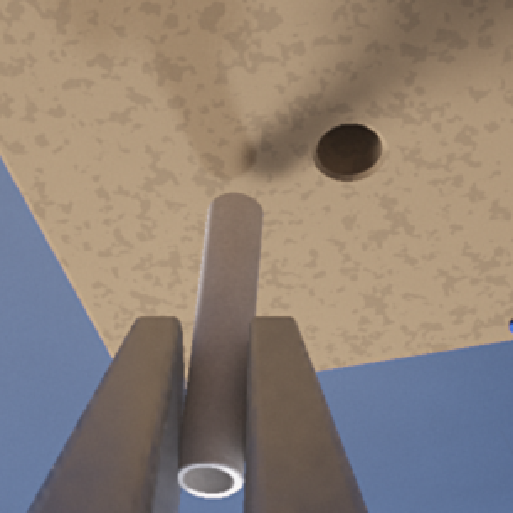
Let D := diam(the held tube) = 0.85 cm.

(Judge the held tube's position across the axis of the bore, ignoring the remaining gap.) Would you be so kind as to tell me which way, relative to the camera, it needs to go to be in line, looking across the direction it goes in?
Toward the camera
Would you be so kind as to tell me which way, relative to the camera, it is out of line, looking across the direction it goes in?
Away from the camera
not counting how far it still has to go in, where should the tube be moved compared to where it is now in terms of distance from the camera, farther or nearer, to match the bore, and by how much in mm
nearer, 5.3 mm
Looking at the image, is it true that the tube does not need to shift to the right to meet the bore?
No
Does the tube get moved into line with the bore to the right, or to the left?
right
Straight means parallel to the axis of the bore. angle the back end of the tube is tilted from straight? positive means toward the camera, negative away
-1.7°
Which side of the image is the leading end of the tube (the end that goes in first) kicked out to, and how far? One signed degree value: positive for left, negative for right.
-3.7°
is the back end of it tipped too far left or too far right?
left
